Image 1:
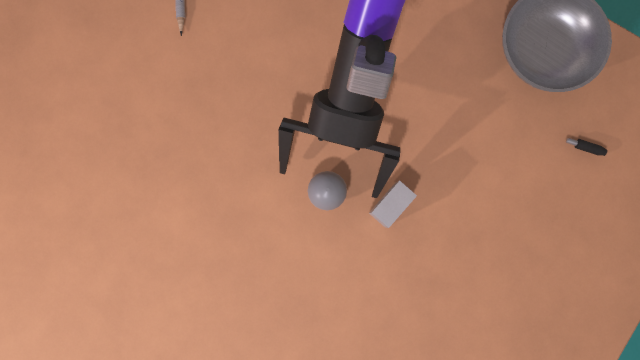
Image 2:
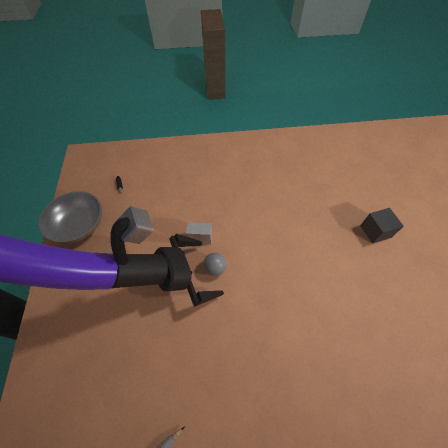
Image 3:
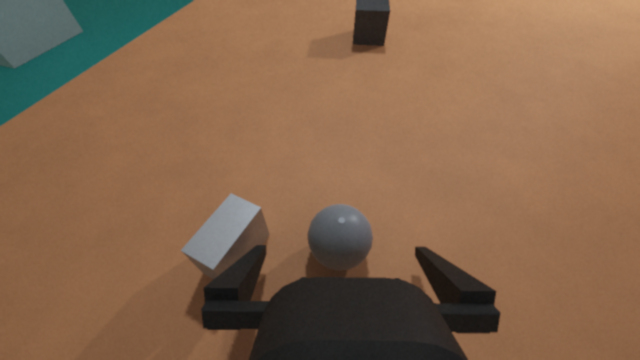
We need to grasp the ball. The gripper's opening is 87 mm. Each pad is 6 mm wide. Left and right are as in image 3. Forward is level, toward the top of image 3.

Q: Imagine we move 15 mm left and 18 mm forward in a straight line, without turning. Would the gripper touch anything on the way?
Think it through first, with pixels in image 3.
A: Path of the gripper's tip: [340, 249] to [314, 223]
Height above the table: 15 mm to 15 mm
After 6 mm, a finger hits the solid steel block at [252, 238].
Answer: Yes
